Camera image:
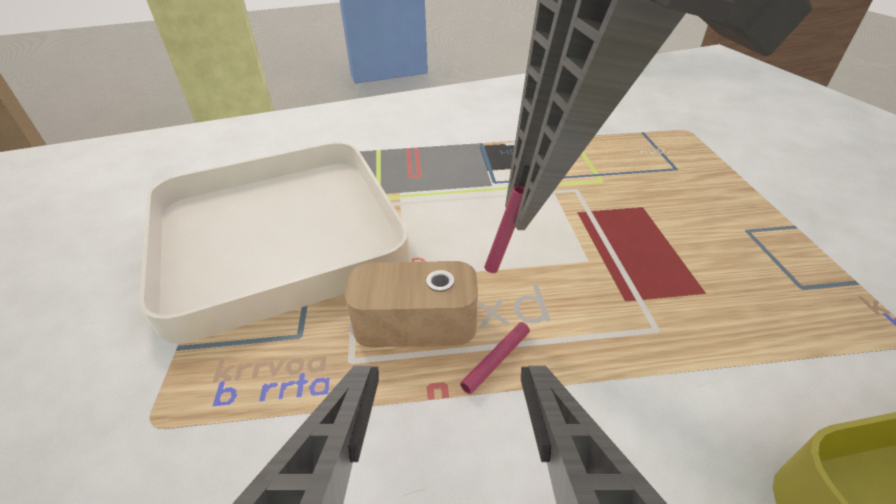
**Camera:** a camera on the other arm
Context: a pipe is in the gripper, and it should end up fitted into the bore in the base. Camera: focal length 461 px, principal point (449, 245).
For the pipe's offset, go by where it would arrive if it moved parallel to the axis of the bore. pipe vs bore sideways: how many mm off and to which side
29.3 mm, right
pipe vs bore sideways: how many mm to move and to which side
29.3 mm, left
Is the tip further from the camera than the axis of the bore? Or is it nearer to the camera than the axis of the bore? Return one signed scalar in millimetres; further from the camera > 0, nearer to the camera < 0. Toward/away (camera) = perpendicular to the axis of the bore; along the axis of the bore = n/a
8.9
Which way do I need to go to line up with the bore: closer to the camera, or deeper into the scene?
Closer to the camera.
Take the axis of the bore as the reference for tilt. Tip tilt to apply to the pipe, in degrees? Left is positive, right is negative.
-14°
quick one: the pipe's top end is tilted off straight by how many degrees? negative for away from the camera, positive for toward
-3°
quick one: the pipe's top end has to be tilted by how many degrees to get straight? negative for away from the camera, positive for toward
+3°
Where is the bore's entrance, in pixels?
(440, 279)
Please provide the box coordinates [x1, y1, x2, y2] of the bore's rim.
[431, 273, 449, 286]
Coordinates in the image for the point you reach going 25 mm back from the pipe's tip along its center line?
(503, 235)
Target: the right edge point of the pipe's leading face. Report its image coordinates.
(498, 269)
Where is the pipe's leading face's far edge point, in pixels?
(490, 263)
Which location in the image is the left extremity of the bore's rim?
(431, 279)
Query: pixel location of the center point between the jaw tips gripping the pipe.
(514, 218)
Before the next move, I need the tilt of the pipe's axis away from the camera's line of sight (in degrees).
52
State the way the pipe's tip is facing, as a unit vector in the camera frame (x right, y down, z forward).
[-0.23, 0.76, 0.60]
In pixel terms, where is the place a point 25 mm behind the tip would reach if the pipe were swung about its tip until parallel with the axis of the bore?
(493, 235)
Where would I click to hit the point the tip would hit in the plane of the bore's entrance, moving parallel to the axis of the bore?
(491, 269)
